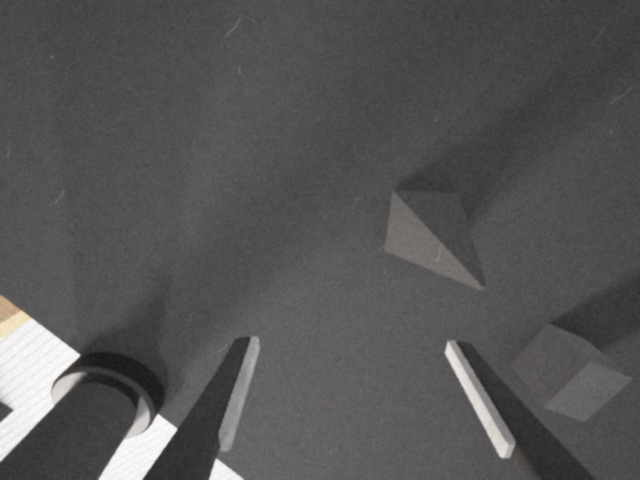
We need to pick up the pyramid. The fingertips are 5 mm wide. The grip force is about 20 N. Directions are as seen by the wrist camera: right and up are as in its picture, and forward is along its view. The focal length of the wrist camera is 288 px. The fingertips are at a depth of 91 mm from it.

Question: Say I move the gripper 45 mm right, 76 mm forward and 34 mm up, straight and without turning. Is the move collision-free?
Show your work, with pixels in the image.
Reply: Path of the gripper's tip: [352, 344] to [415, 237]
Height above the table: 125 mm to 41 mm
After 46 mm, a finger hits the pyramid at [476, 281].
Answer: No

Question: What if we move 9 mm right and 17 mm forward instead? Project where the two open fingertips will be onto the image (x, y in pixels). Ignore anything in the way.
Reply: [292, 326] and [449, 329]

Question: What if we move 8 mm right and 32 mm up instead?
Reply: [286, 240] and [472, 243]

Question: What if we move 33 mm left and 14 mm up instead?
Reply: [155, 299] and [341, 303]

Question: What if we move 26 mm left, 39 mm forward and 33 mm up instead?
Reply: [219, 238] and [349, 241]
